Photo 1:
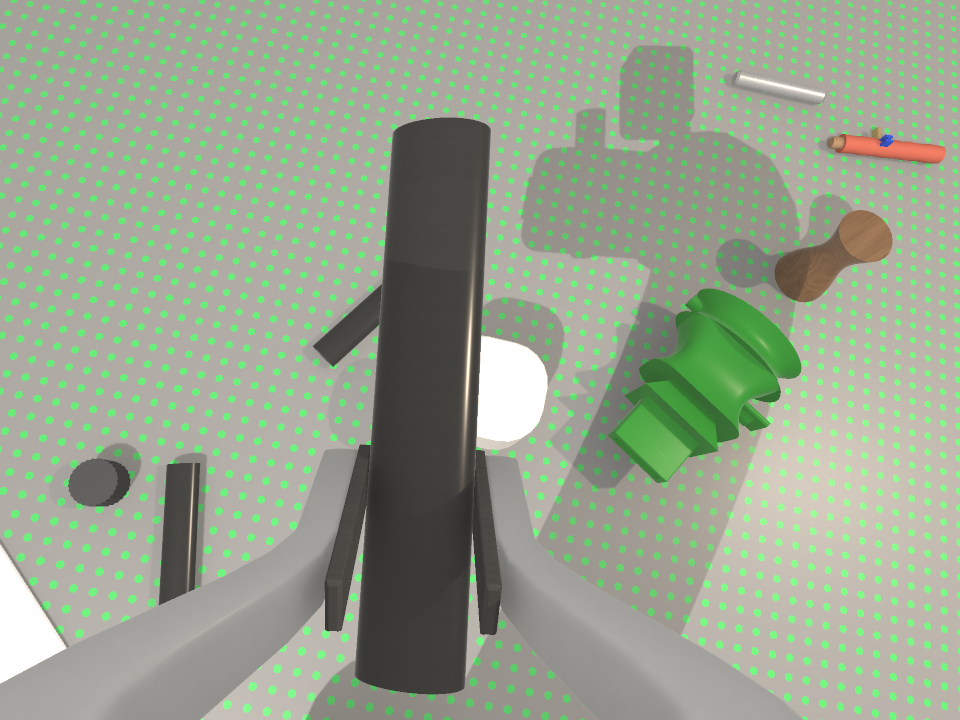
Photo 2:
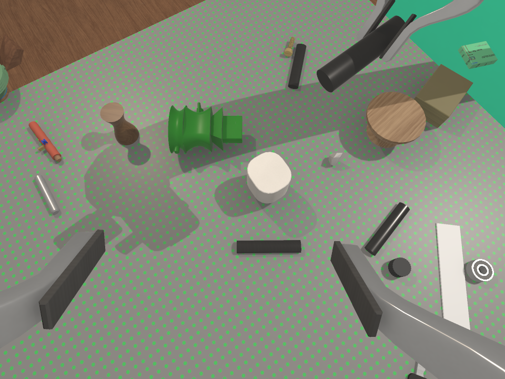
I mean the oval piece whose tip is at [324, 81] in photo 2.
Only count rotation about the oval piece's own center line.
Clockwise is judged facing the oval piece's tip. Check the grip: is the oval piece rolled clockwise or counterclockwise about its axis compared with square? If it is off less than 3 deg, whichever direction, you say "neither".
Clockwise
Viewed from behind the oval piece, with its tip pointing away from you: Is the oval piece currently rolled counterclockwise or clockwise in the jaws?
Counterclockwise
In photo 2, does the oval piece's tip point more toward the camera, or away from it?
Toward
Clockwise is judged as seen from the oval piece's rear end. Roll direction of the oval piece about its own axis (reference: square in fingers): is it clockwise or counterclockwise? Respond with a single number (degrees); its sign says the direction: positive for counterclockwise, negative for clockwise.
22
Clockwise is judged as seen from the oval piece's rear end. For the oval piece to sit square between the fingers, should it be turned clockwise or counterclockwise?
Clockwise
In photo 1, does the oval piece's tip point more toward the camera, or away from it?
Away
